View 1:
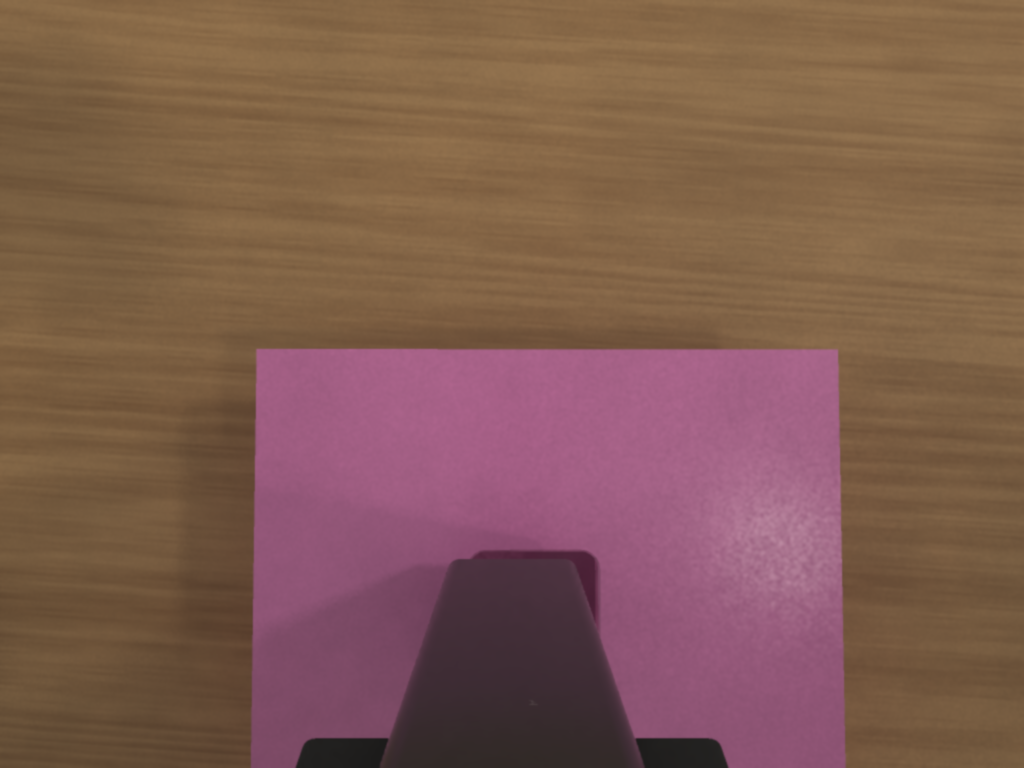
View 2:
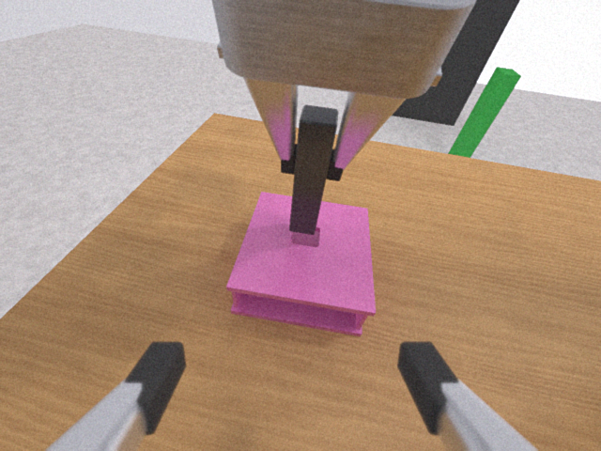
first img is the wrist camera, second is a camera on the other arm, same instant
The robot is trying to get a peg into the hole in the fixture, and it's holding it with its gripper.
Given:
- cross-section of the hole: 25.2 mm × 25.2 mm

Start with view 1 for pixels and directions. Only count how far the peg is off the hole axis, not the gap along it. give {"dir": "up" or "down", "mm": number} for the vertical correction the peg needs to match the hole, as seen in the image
{"dir": "down", "mm": 1.9}
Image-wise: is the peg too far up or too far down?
Too far up
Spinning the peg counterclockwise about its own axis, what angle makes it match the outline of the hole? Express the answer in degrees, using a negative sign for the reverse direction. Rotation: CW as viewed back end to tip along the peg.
0
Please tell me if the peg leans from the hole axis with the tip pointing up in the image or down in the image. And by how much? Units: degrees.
Up, 3 deg
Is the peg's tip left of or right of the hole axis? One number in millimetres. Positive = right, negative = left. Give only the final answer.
-4.2
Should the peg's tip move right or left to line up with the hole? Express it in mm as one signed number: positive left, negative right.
-4.2
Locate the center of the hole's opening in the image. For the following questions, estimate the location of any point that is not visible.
[533, 617]
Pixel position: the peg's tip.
[511, 621]
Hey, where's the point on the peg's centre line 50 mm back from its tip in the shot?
[511, 748]
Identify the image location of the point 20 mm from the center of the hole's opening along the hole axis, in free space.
[537, 646]
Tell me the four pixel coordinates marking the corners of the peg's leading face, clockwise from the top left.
[454, 564], [569, 564], [569, 679], [454, 679]
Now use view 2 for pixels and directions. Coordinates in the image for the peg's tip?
[303, 224]
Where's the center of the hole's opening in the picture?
[306, 235]
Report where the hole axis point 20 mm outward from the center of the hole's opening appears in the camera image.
[308, 219]
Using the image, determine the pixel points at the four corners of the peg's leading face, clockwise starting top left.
[293, 214], [315, 217], [313, 234], [290, 231]
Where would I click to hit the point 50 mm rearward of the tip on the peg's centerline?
[309, 181]
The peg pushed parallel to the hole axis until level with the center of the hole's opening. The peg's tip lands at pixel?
[301, 232]
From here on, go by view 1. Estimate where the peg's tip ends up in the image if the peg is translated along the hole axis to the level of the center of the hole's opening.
[511, 607]
